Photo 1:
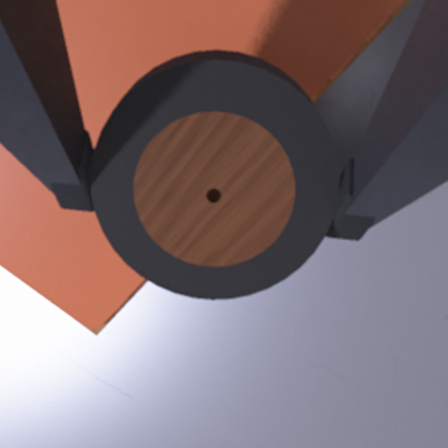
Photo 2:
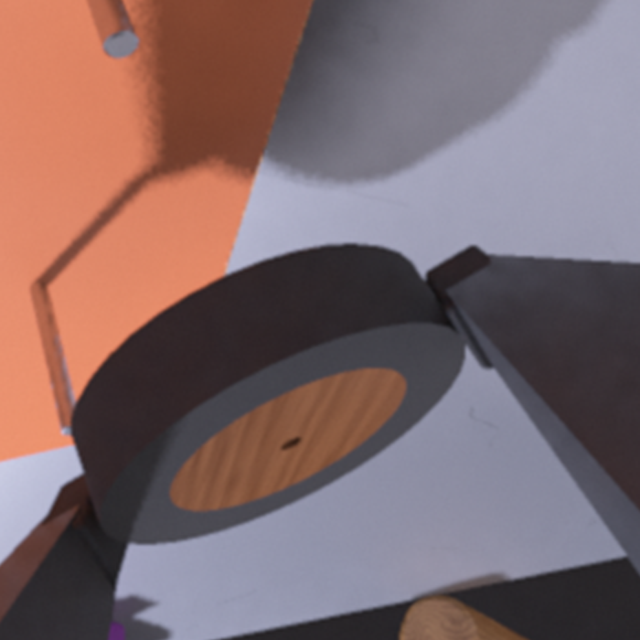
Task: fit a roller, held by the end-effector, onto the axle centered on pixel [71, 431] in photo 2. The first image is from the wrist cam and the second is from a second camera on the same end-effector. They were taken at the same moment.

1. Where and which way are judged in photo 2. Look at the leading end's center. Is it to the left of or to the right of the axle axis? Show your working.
Leading end at (251, 361), axle at (71, 431)
Gap along the axis ≈ 2.7 mm
Pushed straight on, it lands at (245, 344)
Its miss has a component of 191.2 px to the right
Scale that way ≈ 7.1 px/mm
Offset = 191.2 / 7.1 = 26.9 mm
Answer: Right
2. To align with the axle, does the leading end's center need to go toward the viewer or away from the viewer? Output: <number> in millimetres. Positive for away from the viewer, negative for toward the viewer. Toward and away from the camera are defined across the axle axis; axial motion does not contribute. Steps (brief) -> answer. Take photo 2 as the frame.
Photo 2: leading end at (251, 361), axle at (71, 431)
Photo 1: leading end at (215, 174), axle at (98, 152)
Let g be the gap along the axis, d the offset away from photo 2's camera, and s the offset to the right in photo 2
s ≈ 26.9 mm
In photo 2 it looks -2.4 mm out along the axis: 0.91 g + 0.4 d - 0.04 s = -2.4
In photo 1 it looks -16.5 mm out along the axis: 0.39 g + 0.84 d - 0.37 s = -16.5
Solving: g = 2.5 mm, d = -8.9 mm
Answer: 8.9
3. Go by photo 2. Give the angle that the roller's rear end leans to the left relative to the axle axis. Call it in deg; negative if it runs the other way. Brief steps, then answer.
Leading end at (251, 361)
10 mm back along its center line: (282, 424)
If it were straight, that would be at (276, 426)
The difference has a component of 6.6 px to the right
At about 7.48 px/mm, that's 6.6 / 7.48 = 0.9 mm
Its rear end leans asin(0.9 / 10) = 5° that way, so its leading end points to the left
Answer: -5
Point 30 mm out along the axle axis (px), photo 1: (53, 195)
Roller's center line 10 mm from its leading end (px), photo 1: (214, 190)
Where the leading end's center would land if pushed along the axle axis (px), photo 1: (216, 171)
